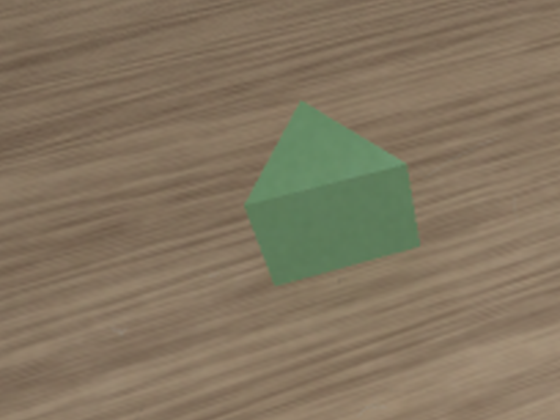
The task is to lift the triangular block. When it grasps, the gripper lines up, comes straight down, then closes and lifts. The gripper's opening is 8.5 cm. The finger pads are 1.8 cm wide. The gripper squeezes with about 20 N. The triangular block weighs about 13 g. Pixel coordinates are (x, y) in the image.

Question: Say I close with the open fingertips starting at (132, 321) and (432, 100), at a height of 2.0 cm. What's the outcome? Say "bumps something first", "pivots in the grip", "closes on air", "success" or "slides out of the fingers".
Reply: success
